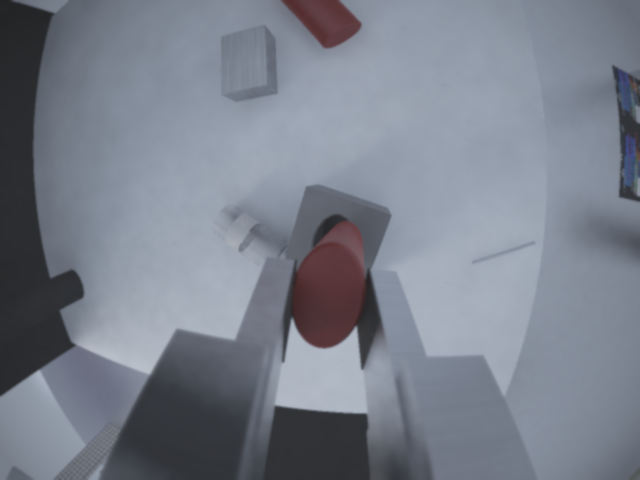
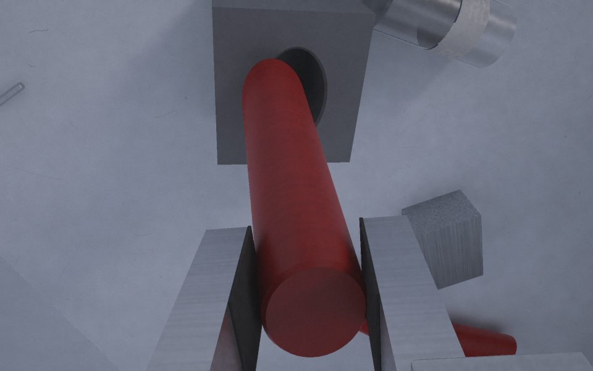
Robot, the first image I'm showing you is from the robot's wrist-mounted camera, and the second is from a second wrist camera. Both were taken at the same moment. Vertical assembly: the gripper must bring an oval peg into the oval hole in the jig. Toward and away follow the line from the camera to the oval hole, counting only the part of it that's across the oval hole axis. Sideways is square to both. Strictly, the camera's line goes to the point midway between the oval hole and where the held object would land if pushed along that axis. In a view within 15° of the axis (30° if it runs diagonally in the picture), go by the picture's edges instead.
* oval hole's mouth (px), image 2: [293, 98]
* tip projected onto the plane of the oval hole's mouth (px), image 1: [344, 247]
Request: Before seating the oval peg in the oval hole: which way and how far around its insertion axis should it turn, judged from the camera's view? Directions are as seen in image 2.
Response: clockwise 10°
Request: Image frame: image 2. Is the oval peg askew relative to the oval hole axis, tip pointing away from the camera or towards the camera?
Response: towards
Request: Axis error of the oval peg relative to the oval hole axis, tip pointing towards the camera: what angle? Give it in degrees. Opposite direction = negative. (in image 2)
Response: +5
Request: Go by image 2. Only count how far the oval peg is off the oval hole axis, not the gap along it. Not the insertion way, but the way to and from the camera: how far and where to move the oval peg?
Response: 3 mm farther from the camera
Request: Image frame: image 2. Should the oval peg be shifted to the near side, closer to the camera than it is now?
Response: No
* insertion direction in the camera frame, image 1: [0.18, -0.22, 0.96]
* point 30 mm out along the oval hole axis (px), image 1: [324, 256]
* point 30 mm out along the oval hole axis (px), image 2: [307, 135]
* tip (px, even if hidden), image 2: [273, 104]
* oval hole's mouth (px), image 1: [332, 243]
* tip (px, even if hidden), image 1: [343, 250]
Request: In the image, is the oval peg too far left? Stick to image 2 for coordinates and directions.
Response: Yes
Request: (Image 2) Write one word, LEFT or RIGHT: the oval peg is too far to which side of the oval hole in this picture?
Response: LEFT
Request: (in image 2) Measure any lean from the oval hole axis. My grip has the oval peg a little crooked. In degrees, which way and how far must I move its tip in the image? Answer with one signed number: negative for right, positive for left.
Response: 2°
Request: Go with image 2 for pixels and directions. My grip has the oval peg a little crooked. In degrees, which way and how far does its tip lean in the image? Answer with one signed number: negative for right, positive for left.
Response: -2°
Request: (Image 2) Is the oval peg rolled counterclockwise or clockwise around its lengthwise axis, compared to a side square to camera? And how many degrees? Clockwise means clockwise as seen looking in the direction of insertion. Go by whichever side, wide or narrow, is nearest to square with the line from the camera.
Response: 3° clockwise
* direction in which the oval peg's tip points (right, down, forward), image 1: [0.14, -0.14, 0.98]
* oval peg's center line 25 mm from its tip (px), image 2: [281, 142]
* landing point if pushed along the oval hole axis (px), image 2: [272, 97]
